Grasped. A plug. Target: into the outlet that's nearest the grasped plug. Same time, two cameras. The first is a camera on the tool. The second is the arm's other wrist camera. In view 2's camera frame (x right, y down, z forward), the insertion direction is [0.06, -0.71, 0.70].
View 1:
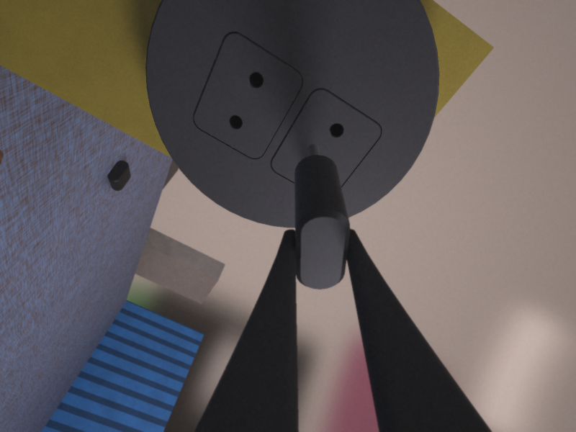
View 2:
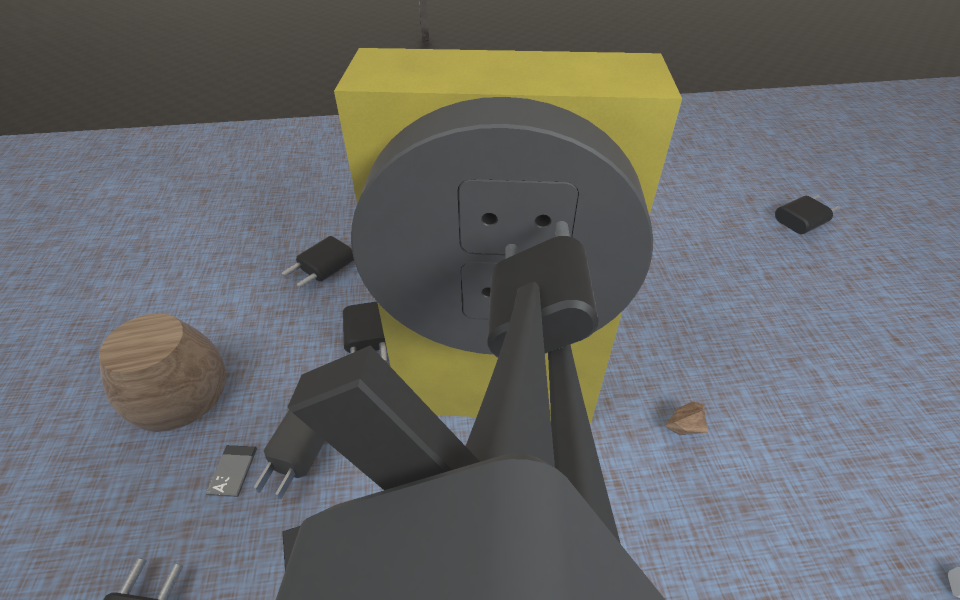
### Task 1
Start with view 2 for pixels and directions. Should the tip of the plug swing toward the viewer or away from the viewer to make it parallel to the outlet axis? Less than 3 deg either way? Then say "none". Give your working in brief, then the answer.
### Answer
If it were straight, the plug would be seen about 39° from end-on
It's seen about 32° from end-on
Its tail end leans 39 - 32 = 7° toward the viewer, so its tip points away from the viewer
=> toward
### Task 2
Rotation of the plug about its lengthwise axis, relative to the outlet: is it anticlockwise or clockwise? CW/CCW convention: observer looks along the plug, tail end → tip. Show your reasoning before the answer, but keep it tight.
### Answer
Across its tip, its midline runs from (506, 250) to (567, 223)
Matched to the outlet, that would run from (502, 236) to (569, 238)
So it's rolled about 31° anticlockwise
=> anticlockwise
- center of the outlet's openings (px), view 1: (323, 149)
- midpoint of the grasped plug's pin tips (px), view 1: (312, 170)
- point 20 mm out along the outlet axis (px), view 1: (322, 169)
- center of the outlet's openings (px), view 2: (516, 220)
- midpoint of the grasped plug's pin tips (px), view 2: (536, 237)
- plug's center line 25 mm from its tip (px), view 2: (538, 280)
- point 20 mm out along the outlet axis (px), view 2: (515, 257)
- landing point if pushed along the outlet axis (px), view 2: (535, 222)
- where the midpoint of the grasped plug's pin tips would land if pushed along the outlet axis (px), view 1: (313, 161)
